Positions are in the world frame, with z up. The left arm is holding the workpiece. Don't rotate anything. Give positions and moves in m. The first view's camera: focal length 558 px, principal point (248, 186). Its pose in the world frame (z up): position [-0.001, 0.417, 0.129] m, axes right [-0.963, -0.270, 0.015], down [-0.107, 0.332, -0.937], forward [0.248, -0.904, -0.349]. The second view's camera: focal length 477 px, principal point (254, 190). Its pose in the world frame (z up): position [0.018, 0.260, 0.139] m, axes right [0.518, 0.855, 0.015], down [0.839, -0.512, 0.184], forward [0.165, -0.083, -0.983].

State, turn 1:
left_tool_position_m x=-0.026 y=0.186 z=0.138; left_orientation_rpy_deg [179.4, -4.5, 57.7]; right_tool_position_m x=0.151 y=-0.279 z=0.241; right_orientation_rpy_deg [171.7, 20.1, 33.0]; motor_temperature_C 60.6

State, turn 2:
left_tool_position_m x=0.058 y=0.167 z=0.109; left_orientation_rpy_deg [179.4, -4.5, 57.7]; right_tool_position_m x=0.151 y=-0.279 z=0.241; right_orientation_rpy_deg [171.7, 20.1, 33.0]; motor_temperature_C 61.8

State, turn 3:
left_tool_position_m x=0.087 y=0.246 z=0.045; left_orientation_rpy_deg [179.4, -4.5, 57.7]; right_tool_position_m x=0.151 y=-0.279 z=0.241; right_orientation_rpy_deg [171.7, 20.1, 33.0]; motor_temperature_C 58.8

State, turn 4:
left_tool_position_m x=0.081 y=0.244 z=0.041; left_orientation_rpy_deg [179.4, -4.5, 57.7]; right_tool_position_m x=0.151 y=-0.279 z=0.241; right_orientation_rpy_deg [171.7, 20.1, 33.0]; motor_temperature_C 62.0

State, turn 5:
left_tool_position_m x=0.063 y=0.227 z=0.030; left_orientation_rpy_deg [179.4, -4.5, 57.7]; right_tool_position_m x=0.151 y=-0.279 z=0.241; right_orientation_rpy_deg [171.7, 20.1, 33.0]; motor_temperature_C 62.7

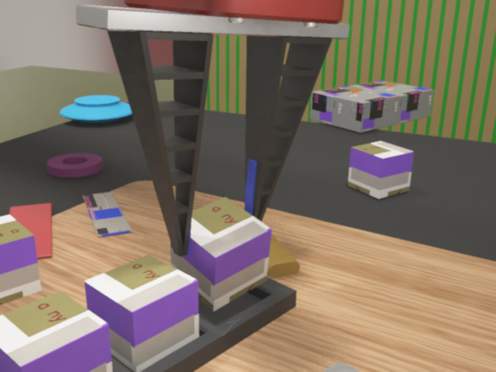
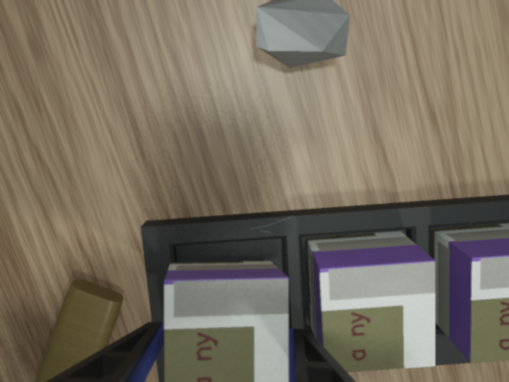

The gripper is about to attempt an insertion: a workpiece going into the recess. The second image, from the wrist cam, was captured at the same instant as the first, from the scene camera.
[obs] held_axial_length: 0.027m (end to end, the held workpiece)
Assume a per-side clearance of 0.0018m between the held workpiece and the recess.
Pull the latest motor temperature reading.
62.7 C

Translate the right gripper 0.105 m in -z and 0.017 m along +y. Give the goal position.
x=0.151 y=-0.262 z=0.136

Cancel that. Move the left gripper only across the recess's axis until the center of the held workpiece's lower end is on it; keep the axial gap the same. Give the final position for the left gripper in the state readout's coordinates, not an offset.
x=0.062 y=0.231 z=0.030
